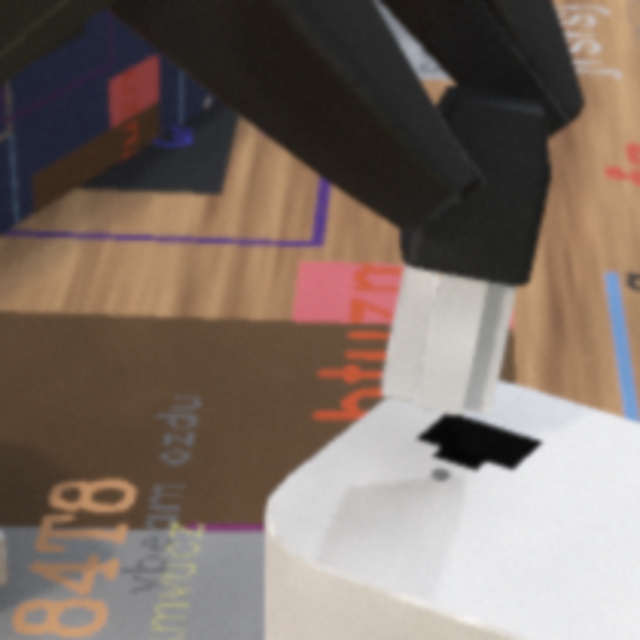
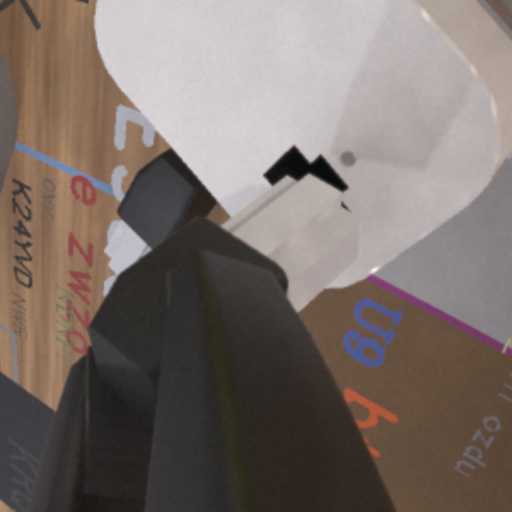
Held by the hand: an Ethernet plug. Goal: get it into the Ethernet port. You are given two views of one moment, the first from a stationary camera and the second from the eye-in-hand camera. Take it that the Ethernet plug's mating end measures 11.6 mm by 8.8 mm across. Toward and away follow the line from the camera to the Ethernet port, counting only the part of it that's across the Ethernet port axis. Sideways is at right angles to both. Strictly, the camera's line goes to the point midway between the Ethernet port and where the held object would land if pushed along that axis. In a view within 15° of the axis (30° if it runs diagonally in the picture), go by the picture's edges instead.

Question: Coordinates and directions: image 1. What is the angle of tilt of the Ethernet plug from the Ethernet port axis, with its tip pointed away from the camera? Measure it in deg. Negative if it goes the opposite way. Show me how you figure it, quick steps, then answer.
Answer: If it were straight, the Ethernet plug would be seen about 59° from end-on
It's seen about 75° from end-on
Its rear end leans 75 - 59 = 16° further from the camera, so its tip points nearer to the camera
Answer: -16
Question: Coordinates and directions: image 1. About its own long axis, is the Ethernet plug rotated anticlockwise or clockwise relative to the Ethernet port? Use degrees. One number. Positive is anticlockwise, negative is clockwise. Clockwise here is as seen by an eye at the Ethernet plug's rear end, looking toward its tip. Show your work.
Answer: Across its tip, its midline runs from (382,389) to (488,407)
Matched to the Ethernet port, that would run from (389,383) to (482,413)
So it's rolled about 31° anticlockwise
Answer: +31
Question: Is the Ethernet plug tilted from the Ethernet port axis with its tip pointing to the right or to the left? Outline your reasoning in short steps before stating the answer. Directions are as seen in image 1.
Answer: Tip at (435,398)
30 mm back along its center line: (489,127)
If it were straight, that would be at (446,143)
The difference has a component of 42.7 px to the right
At about 9.76 px/mm, that's 42.7 / 9.76 = 4.4 mm
Its rear end leans asin(4.4 / 30) = 8° that way, so its tip points to the left
Answer: Left
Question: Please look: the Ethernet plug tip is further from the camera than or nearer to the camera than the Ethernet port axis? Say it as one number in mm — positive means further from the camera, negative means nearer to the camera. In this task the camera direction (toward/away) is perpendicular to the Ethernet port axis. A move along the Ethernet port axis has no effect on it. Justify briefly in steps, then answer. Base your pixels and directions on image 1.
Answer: Image 1: tip at (435,398), Ethernet port at (480,440)
Image 2: tip at (323,215), Ethernet port at (307,194)
Let g be the gap along the axis, d the offset away from image 1's camera, and s the offset to the right in image 1
s ≈ -5.0 mm
In image 1 it looks 4.3 mm out along the axis: 0.85 g + 0.52 d + 0.01 s = 4.3
In image 2 it looks 3.2 mm across the axis (down is positive): 0.52 d - 0.85 s = 3.2
Solving: g = 6.4 mm, d = -2.0 mm
Answer: -2.0
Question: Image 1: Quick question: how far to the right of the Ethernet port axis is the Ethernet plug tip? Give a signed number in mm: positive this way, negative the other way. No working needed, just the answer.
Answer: -5.0
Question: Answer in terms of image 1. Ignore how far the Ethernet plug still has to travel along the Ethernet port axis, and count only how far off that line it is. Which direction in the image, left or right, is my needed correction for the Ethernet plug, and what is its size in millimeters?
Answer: Right, 5.0 mm
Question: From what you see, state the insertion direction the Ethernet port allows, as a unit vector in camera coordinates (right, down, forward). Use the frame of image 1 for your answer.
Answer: [-0.10, 0.88, 0.46]
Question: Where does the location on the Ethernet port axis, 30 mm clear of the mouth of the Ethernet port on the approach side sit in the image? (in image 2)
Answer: (176,295)
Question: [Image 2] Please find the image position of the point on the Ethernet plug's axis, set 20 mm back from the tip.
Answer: (212,308)
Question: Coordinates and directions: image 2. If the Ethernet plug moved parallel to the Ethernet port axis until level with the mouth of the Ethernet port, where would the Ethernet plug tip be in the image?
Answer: (343,198)
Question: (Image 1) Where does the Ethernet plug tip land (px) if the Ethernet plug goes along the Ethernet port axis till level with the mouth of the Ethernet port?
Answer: (433,448)
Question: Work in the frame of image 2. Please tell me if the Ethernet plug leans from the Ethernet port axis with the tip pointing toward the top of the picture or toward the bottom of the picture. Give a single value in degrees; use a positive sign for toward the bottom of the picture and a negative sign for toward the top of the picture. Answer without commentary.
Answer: 0
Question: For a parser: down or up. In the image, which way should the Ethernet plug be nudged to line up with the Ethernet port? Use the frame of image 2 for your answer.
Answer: up
